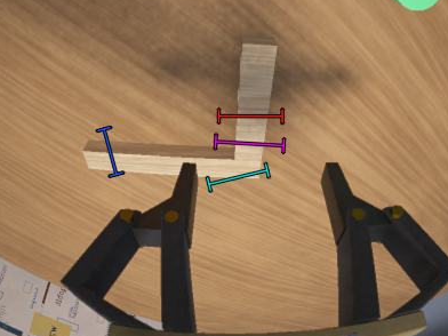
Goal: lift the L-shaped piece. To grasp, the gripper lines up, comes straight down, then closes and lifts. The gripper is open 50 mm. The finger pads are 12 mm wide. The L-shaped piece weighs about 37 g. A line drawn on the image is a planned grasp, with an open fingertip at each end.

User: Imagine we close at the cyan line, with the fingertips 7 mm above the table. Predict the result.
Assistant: It slips out as the fingers close.
